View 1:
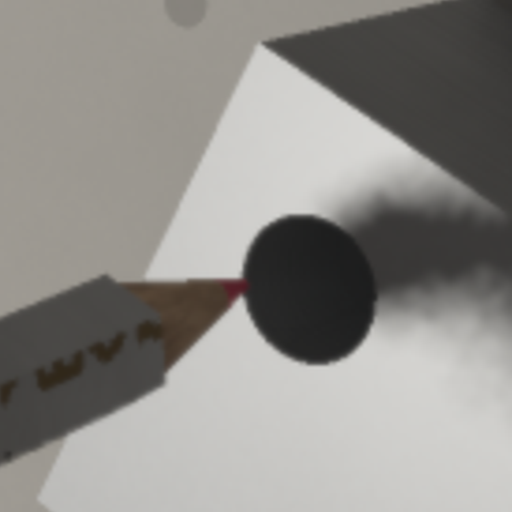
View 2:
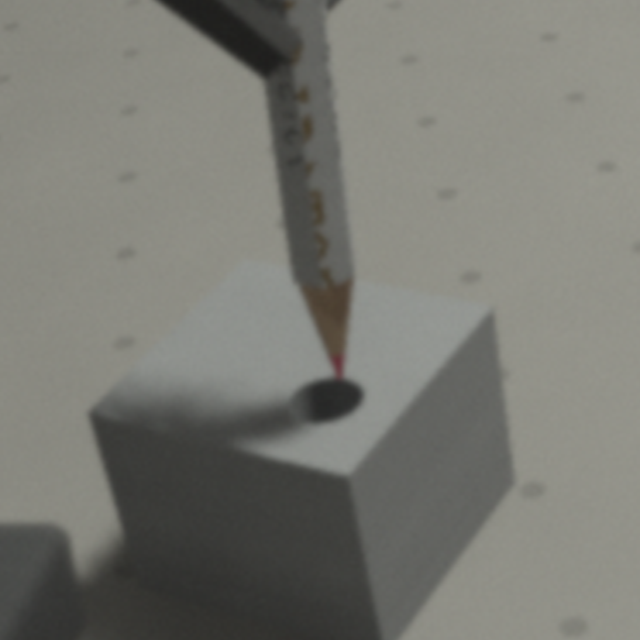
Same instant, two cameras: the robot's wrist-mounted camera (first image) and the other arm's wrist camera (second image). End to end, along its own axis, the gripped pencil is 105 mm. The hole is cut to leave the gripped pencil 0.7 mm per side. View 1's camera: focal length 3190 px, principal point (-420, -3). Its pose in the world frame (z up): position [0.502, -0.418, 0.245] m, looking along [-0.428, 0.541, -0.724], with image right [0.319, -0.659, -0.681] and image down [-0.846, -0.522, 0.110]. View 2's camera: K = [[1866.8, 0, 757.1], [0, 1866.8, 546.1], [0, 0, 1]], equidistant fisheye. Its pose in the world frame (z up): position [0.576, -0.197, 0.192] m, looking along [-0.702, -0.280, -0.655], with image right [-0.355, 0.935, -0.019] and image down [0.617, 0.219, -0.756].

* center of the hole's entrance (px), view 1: (308, 289)
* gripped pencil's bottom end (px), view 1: (243, 284)
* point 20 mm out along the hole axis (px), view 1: (162, 339)
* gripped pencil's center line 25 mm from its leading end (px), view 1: (46, 371)
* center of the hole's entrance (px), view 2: (325, 400)
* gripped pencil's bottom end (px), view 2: (339, 376)
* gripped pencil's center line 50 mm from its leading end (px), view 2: (295, 52)
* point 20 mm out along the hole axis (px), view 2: (303, 285)
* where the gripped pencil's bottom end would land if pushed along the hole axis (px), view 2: (344, 401)
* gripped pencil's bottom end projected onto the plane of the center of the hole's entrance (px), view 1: (274, 274)
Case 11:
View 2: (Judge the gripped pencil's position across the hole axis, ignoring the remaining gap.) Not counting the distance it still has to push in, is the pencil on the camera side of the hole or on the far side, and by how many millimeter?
On the camera side, 1.3 mm.
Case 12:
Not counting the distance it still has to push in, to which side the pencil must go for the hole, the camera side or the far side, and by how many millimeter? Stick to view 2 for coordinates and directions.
To the far side, 1.3 mm.
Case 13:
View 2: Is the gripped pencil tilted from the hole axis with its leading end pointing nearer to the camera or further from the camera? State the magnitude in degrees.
nearer, 4 degrees
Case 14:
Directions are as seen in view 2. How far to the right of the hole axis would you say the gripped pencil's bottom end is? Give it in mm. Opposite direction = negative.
2.7
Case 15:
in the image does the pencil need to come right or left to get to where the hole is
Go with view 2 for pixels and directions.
left
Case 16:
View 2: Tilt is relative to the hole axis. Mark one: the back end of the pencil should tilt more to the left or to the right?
left
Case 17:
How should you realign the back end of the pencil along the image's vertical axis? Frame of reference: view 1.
Tilt it up
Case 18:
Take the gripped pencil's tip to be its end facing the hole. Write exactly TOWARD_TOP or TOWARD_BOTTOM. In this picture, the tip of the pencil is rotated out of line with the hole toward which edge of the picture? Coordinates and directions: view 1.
TOWARD_TOP
